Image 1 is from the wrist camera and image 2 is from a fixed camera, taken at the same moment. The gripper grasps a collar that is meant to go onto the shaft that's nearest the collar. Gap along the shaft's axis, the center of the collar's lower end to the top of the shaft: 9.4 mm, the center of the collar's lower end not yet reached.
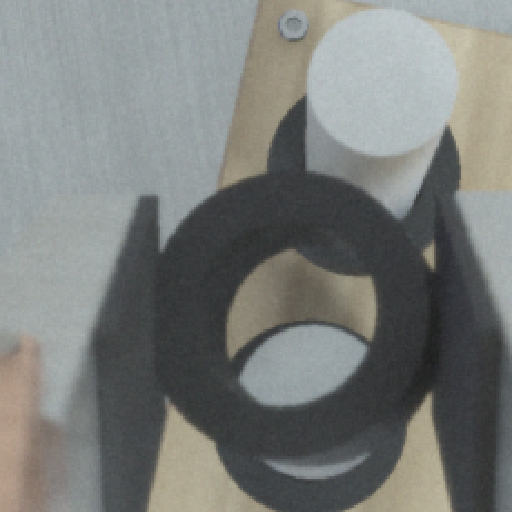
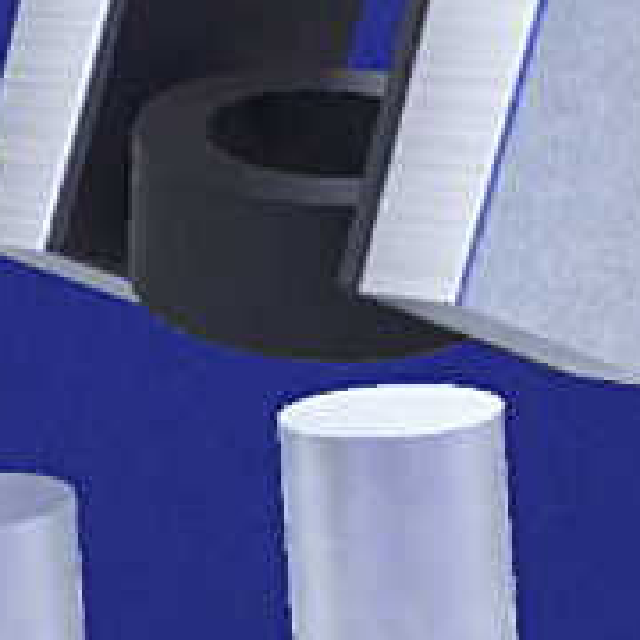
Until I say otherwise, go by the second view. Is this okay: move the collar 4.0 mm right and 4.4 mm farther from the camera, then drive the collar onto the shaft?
Not yet. Tilt the collar's top 6° left and 12° farther from the camera, pivoting on its lower end. Then make that move, and guide it straight on.
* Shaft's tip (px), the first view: x=312, y=401
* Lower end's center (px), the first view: x=310, y=331
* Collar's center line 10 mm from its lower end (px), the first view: x=285, y=313
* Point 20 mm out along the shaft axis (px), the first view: x=315, y=391
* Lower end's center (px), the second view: x=320, y=285
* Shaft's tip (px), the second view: x=390, y=410
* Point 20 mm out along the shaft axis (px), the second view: x=371, y=108
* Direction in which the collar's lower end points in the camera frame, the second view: [-0.05, 0.96, 0.27]
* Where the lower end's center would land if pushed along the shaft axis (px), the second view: x=329, y=430
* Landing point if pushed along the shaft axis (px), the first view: x=309, y=339
